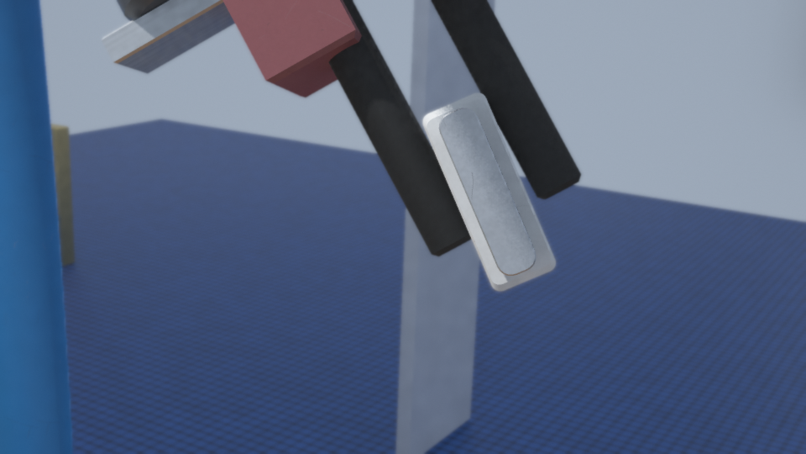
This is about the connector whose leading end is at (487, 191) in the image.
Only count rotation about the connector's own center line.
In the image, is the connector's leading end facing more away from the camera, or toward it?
Toward

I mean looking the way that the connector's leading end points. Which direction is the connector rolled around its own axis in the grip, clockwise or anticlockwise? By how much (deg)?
Anticlockwise, 5°

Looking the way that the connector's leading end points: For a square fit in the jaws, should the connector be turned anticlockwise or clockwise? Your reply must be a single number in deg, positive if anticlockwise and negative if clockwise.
-5

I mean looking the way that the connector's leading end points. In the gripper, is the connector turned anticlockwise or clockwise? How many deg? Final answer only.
Anticlockwise, 5°

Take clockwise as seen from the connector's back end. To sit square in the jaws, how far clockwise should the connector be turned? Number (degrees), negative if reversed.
5
